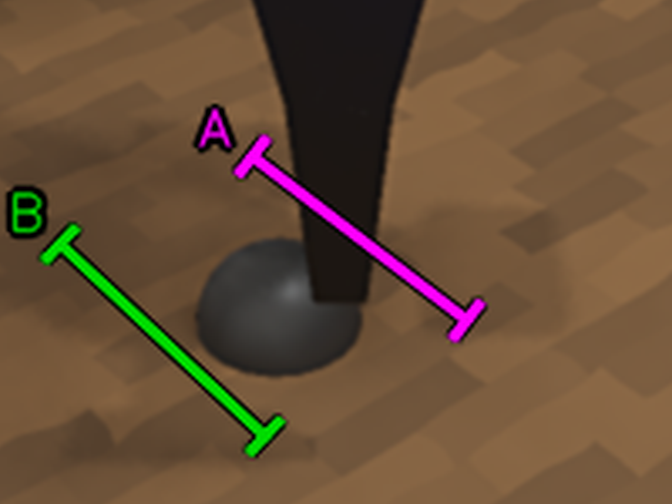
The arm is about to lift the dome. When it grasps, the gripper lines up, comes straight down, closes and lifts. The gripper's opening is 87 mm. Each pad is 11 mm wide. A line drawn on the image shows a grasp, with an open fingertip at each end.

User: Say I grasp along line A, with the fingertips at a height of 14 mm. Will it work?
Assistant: No
